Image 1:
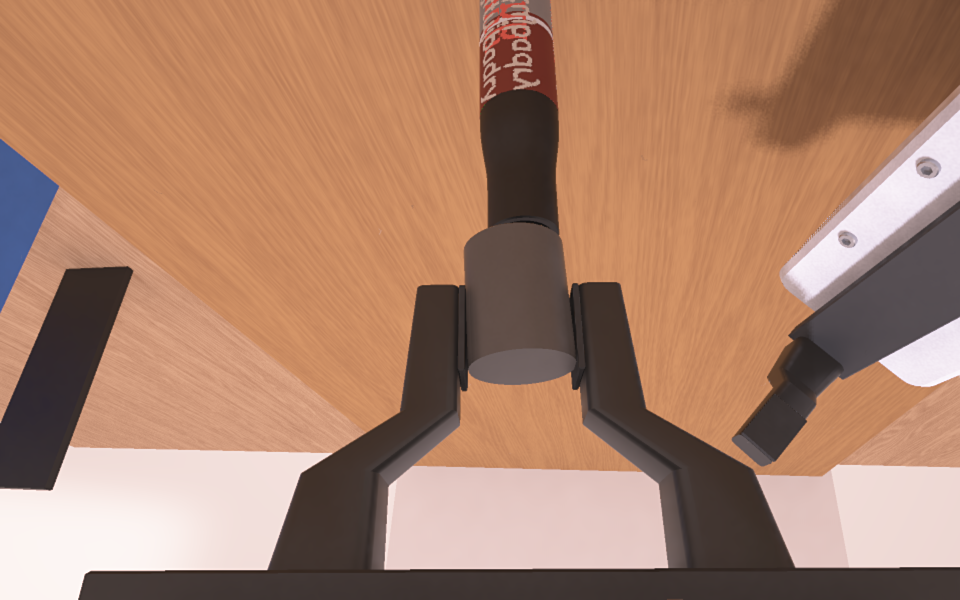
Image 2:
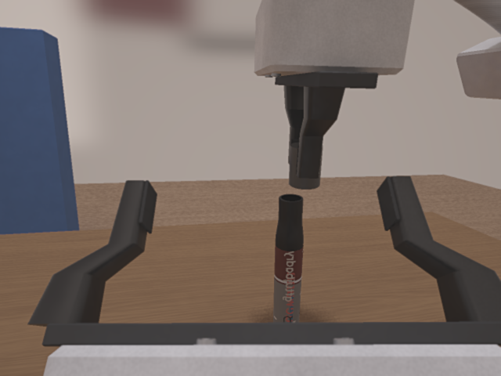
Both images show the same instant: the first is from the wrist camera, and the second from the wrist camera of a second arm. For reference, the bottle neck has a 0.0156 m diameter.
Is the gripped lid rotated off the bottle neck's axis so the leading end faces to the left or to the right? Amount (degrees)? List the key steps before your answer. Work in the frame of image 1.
Leading end at (512, 248)
20 mm back along its center line: (520, 341)
If it were straight, that would be at (515, 341)
The difference has a component of 4.6 px to the right
At about 5.37 px/mm, that's 4.6 / 5.37 = 0.9 mm
Its rear end leans asin(0.9 / 20) = 3° that way, so its leading end points to the left
Answer: left, 3 degrees

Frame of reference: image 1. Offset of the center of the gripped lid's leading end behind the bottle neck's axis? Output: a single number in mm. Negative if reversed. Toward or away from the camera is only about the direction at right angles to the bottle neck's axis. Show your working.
Image 1: leading end at (512, 248), bottle neck at (523, 236)
Image 2: leading end at (304, 184), bottle neck at (291, 197)
Let g be the gap along the axis, d the offset away from image 1's camera, and s the offset to the right in image 1
s ≈ -2.3 mm
In image 1 it looks 2.3 mm out along the axis: 0.85 g + 0.52 d + 0.01 s = 2.3
In image 2 it looks 7.9 mm across the axis (right is positive): -0.97 d + 0.23 s = 7.9
Solving: g = 8.0 mm, d = -8.7 mm
Answer: -8.7

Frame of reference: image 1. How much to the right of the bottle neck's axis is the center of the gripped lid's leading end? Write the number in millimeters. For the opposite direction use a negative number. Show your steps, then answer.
Leading end at (512, 248), bottle neck at (523, 236)
Gap along the axis ≈ 8.0 mm
Pushed straight on, it lands at (511, 215)
Its miss has a component of 10.8 px to the left
Scale that way ≈ 4.73 px/mm
Offset = 10.8 / 4.73 = 2.3 mm
Answer: -2.3
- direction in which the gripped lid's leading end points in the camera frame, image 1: [-0.05, -0.90, 0.43]
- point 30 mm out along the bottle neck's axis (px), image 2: (293, 151)
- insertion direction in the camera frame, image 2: [0.00, 0.95, 0.31]
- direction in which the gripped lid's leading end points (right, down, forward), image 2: [0.01, 0.94, 0.35]
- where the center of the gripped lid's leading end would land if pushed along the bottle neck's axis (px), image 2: (303, 196)
